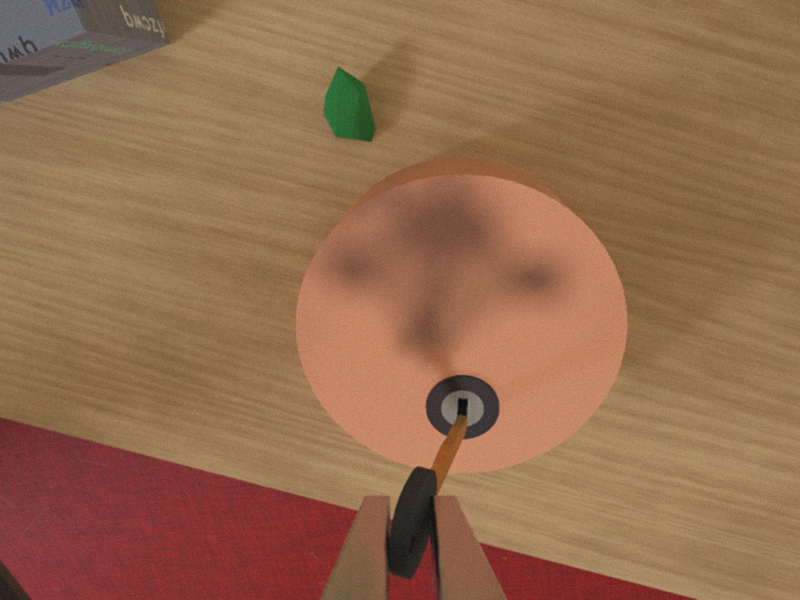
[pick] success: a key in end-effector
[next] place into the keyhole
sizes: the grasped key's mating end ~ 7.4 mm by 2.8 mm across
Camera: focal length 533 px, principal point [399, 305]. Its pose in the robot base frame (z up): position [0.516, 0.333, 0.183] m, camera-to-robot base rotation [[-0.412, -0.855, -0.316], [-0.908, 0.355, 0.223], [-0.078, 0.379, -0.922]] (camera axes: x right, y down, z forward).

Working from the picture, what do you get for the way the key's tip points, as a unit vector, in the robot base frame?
[-0.12, -0.25, -0.96]
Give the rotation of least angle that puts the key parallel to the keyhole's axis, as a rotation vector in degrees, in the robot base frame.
[15, -7, 0]
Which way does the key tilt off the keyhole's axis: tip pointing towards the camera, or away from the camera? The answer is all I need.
Away
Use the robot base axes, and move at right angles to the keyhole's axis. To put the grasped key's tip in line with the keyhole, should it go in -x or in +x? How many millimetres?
0.1 mm +x
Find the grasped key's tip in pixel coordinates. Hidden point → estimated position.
[463, 418]
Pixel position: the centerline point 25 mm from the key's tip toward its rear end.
[439, 468]
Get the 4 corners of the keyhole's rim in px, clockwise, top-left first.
[457, 398], [468, 398], [466, 419], [456, 419]
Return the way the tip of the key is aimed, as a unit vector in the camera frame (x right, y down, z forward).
[0.36, -0.35, 0.87]
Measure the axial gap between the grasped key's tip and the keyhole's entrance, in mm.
5.3
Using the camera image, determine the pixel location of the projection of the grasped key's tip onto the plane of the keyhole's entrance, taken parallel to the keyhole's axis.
[462, 409]
